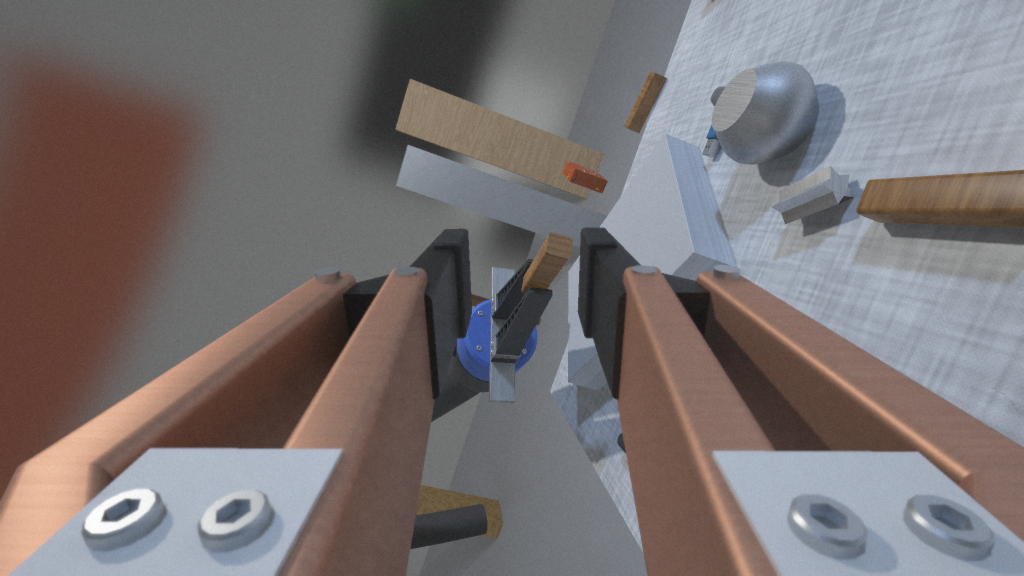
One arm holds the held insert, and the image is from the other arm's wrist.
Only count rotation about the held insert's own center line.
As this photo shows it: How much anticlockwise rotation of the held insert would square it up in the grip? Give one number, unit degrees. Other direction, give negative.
10
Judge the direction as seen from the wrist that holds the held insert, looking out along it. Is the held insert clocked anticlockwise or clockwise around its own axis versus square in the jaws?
anticlockwise
